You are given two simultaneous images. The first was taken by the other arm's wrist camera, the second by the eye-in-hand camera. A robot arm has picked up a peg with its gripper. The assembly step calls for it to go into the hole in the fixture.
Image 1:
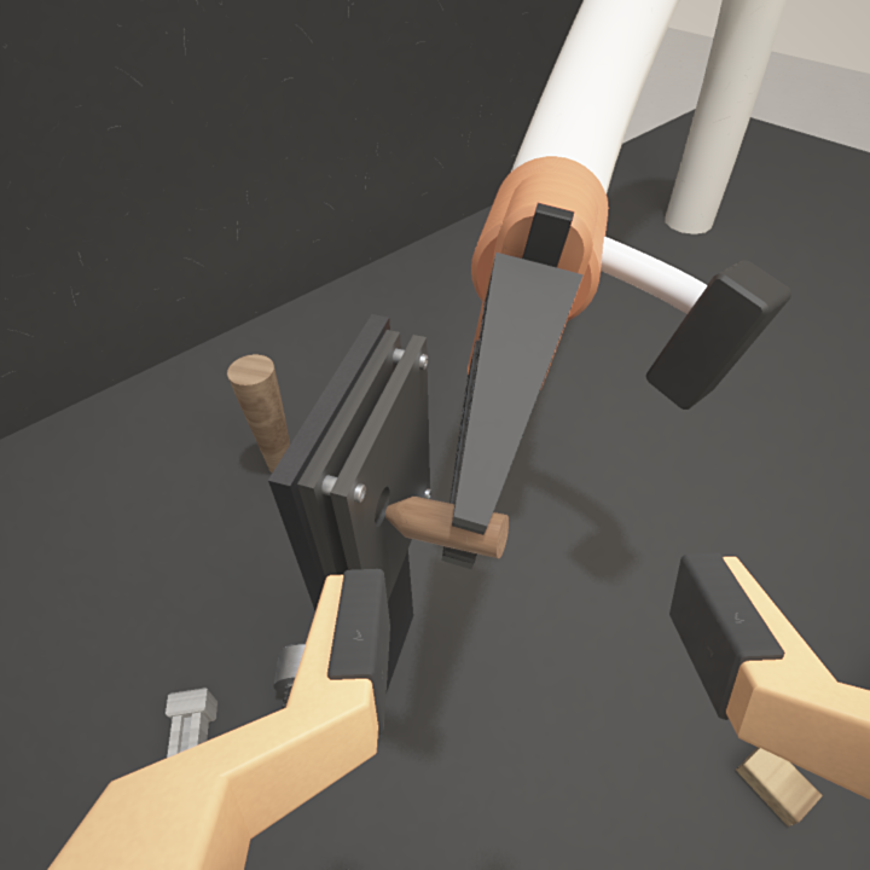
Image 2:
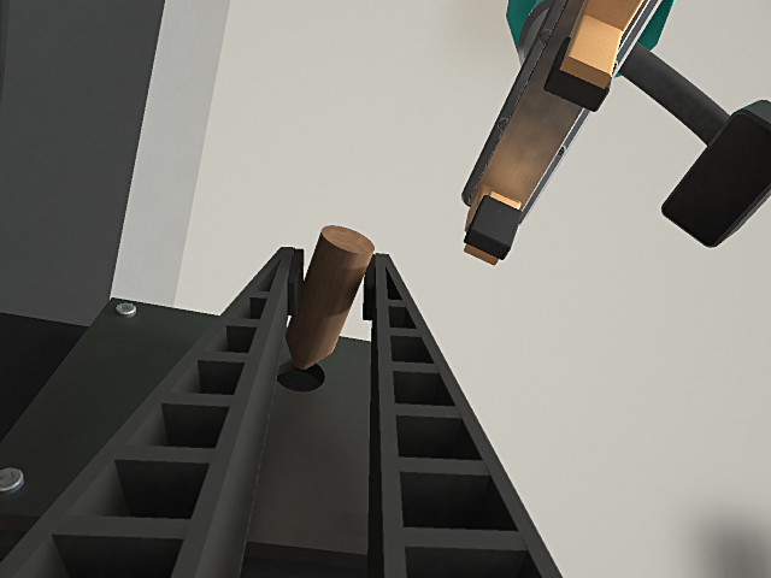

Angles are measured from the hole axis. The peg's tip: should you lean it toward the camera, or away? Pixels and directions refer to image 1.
toward
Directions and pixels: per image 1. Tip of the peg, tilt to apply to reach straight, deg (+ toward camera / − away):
8°
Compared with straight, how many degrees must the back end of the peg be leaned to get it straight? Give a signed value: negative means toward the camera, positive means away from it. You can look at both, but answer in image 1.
+8°
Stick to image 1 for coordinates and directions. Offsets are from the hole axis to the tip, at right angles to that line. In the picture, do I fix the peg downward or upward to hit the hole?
Fix it upward in the picture.
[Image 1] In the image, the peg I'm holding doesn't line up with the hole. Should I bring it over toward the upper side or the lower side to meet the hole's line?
upper
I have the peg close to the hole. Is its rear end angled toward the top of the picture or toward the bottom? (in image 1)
Top
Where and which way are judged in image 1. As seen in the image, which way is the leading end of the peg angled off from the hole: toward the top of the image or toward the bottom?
bottom
